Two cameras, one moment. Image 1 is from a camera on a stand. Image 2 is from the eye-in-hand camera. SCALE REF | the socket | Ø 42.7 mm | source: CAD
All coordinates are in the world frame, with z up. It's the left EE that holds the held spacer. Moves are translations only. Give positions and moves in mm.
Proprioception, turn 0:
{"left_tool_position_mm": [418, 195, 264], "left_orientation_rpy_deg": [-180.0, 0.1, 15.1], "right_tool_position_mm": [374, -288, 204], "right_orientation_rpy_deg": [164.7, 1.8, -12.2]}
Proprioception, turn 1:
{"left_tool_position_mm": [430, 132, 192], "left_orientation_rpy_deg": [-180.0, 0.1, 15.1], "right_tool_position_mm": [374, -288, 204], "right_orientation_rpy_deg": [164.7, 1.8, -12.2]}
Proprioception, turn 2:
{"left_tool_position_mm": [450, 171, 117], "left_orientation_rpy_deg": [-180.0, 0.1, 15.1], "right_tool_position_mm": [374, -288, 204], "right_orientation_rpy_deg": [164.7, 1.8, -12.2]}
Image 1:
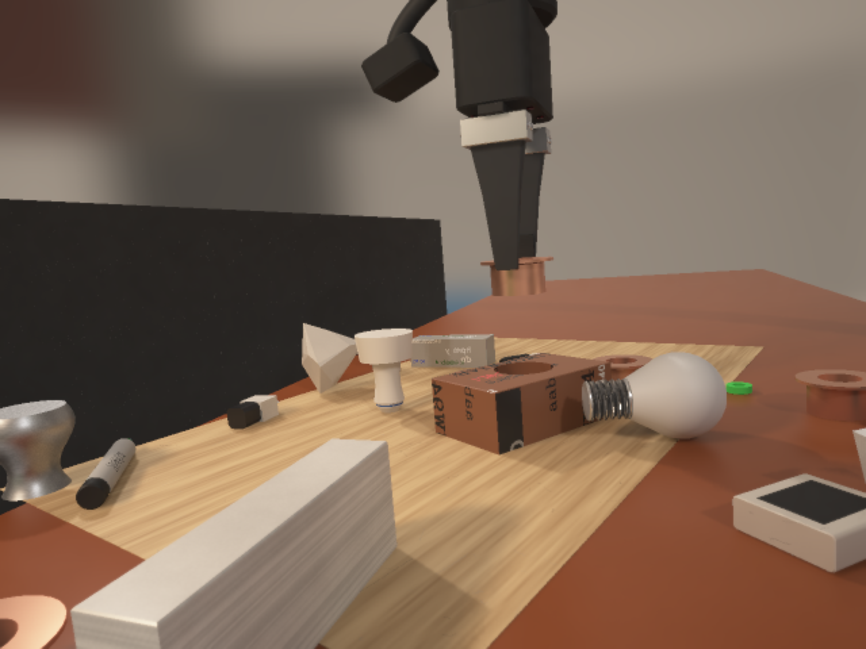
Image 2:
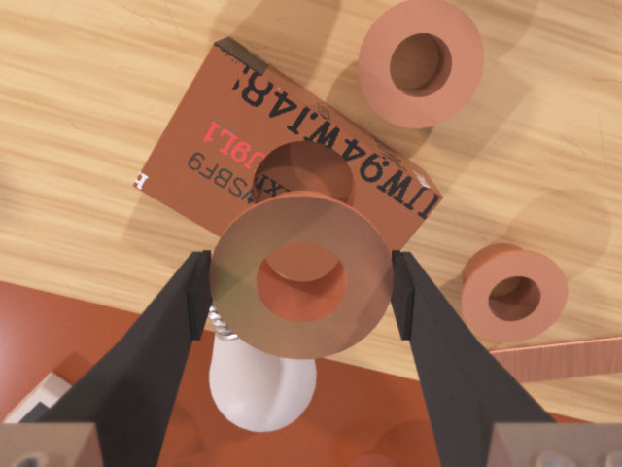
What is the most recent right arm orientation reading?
[164.7, 1.8, -12.2]
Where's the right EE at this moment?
[374, -288, 204]
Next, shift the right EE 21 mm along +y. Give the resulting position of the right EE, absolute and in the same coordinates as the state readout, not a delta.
[374, -267, 204]
